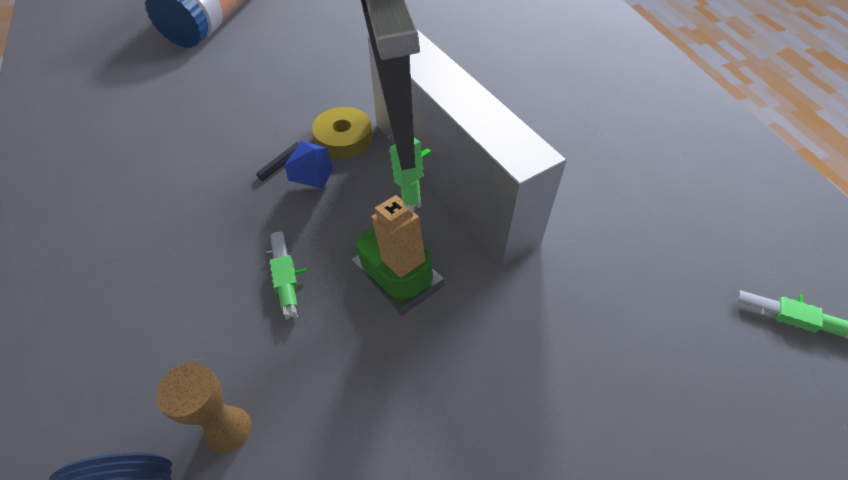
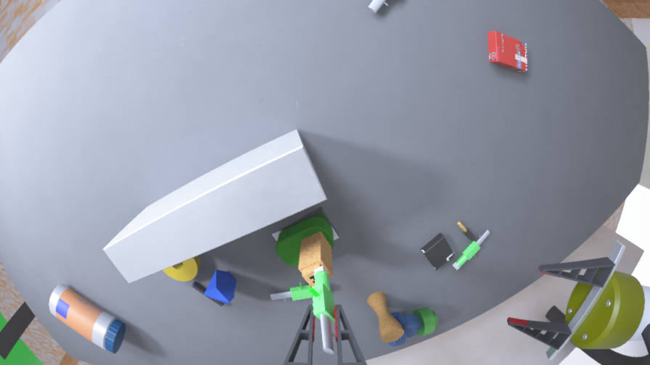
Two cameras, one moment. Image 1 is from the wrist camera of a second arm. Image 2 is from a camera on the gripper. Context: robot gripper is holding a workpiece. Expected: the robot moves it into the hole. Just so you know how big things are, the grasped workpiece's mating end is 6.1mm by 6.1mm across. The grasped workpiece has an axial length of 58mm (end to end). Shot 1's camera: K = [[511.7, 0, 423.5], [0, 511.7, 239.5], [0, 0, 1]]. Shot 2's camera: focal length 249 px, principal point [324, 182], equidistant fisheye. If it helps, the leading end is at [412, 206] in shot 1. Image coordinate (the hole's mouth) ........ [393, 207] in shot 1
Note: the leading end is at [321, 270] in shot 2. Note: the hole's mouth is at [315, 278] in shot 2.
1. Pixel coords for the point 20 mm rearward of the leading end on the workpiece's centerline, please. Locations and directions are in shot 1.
[408, 175]

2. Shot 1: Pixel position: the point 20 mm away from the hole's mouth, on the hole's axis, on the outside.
[386, 175]

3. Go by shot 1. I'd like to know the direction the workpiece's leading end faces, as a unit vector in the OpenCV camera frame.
[0.07, 0.65, 0.76]

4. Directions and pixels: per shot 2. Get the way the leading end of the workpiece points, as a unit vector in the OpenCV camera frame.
[-0.07, -0.37, 0.93]

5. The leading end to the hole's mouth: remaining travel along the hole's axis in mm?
1.6 mm

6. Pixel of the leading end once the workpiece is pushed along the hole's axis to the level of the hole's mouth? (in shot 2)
[321, 268]

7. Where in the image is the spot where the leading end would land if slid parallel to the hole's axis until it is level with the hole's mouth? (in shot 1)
[412, 208]

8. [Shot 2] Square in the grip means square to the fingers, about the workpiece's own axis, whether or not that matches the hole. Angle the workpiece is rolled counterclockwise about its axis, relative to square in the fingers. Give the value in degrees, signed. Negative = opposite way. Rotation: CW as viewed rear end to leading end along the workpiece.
+31

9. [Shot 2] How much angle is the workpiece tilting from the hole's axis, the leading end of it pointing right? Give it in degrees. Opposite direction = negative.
-3

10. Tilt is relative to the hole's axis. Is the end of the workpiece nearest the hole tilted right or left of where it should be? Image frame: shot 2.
left

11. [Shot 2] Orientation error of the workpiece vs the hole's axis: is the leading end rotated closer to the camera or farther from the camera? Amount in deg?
farther, 1 degree

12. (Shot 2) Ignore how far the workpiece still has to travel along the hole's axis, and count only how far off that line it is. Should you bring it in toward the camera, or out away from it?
Out away from it

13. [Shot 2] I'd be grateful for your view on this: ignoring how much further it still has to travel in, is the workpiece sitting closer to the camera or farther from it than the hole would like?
closer
